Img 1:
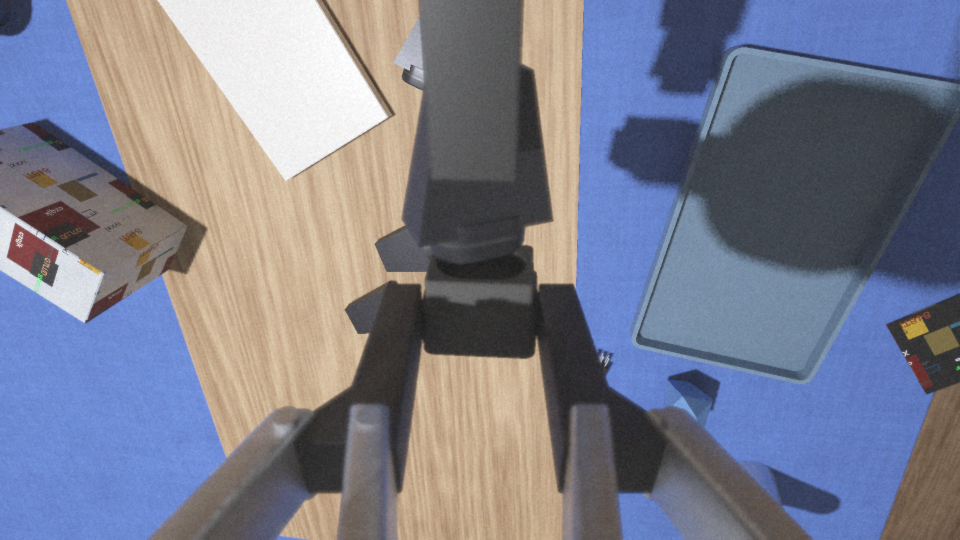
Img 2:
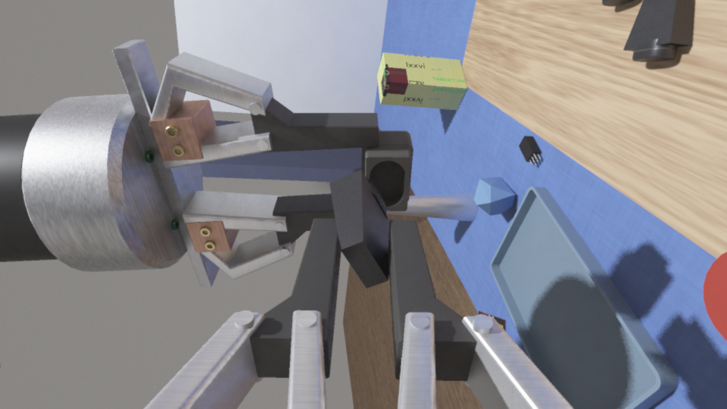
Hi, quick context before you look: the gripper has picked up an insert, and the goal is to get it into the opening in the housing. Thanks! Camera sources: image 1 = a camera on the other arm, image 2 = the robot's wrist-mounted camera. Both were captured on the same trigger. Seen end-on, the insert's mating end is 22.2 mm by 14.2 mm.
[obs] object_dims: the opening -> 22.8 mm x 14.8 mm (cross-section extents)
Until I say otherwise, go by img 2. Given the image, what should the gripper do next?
Roll the insert 27° clockwise, as seen from its rear end. Shift the insert 10 mm right and 1 mm farther from the camera. Then slide it straight in.

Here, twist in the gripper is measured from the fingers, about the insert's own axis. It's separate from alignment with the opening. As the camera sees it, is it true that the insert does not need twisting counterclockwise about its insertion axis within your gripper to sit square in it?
Yes
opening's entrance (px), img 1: (481, 262)
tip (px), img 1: (477, 244)
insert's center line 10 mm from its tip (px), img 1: (477, 204)
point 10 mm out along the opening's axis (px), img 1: (481, 228)
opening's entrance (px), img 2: (387, 185)
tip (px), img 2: (363, 198)
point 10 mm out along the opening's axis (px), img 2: (388, 197)
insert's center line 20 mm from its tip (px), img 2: (364, 230)
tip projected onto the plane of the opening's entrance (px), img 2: (364, 184)
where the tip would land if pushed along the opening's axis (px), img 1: (477, 284)
